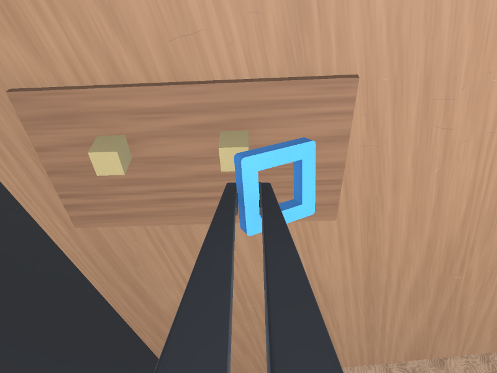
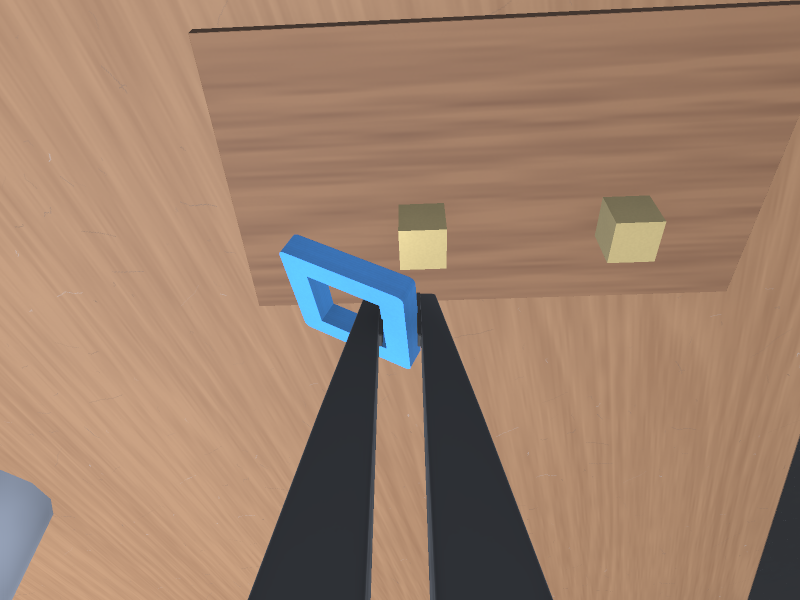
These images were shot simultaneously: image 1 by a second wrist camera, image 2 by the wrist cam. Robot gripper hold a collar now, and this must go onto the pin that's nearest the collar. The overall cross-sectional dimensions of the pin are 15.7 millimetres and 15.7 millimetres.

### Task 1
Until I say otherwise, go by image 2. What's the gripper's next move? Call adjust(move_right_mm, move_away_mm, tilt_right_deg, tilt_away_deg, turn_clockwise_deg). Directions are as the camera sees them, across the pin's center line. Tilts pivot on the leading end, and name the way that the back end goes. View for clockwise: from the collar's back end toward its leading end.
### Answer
adjust(19.5, -1.7, 27, -18, -2)
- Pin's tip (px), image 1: (234, 159)
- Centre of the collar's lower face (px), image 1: (273, 183)
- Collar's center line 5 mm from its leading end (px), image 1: (278, 186)
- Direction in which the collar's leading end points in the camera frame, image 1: [-0.46, -0.35, 0.82]
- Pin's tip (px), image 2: (422, 250)
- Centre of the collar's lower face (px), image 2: (360, 295)
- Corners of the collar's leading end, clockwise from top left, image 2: (292, 231), (415, 278), (421, 351), (317, 308)
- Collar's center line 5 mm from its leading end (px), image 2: (352, 307)
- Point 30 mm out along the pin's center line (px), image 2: (426, 310)
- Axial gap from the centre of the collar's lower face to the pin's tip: 22 mm
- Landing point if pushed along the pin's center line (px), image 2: (363, 253)
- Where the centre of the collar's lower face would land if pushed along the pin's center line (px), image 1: (271, 157)
